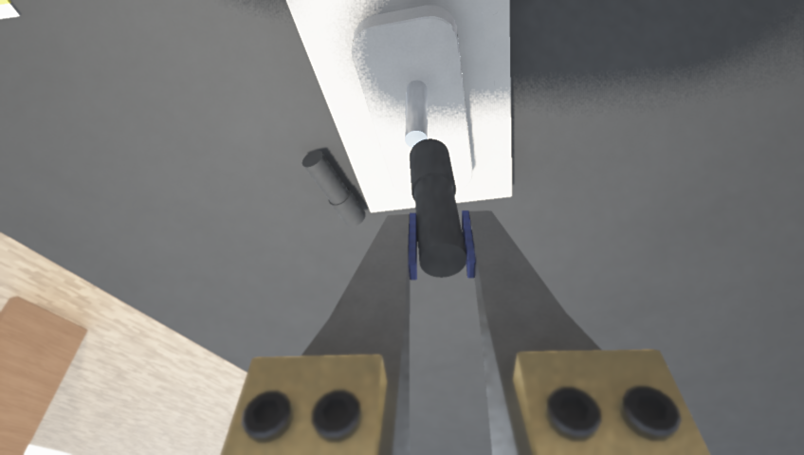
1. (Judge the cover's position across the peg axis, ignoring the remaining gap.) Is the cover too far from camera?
No
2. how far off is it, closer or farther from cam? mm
closer, 1 mm
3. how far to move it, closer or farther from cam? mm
farther, 1 mm
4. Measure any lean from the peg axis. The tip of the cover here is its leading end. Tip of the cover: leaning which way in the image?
Left
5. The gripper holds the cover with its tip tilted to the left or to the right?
The tip is tilted to the left.
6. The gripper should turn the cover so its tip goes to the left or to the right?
So the tip goes to the right.
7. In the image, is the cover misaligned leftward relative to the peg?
No
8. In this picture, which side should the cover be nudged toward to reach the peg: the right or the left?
It should be nudged toward the left.
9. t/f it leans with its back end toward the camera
true
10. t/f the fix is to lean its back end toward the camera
false
